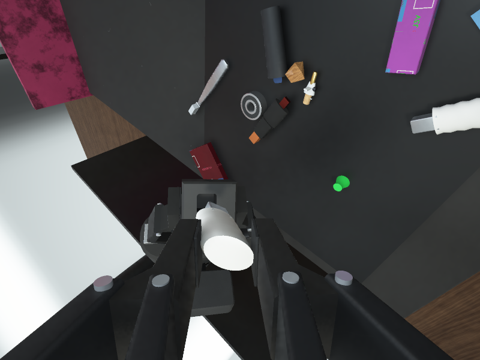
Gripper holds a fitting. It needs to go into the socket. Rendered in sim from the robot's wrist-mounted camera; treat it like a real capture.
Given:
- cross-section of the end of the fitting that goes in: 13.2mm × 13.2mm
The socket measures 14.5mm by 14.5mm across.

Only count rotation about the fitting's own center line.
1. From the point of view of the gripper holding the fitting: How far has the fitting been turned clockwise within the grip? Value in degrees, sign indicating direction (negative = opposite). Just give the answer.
26.8
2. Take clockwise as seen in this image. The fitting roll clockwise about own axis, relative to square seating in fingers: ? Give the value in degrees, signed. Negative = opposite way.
26.8
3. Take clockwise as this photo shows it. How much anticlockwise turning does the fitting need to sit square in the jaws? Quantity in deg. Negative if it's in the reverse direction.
26.8
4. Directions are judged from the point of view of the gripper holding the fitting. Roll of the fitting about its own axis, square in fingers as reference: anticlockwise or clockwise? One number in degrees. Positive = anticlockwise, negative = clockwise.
-26.8
